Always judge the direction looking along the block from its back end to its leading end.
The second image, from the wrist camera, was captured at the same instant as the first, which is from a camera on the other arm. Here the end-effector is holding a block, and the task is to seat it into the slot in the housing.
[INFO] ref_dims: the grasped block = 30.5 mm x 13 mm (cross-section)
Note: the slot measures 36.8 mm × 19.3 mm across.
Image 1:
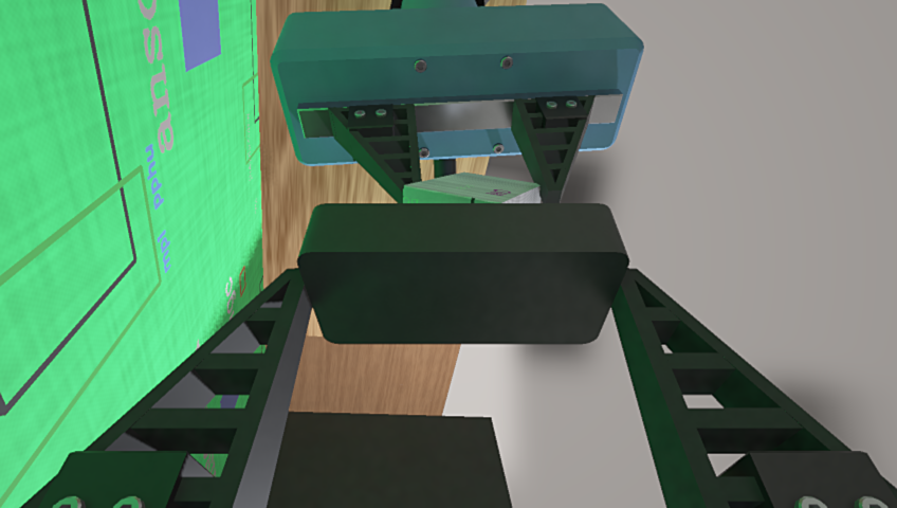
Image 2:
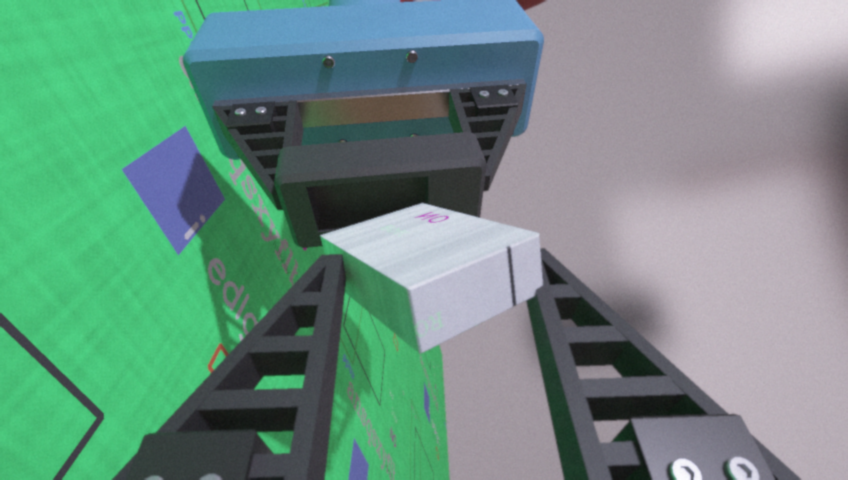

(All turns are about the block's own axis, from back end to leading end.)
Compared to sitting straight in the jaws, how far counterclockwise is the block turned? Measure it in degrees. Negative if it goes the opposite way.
9
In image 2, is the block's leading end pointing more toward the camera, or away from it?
Away
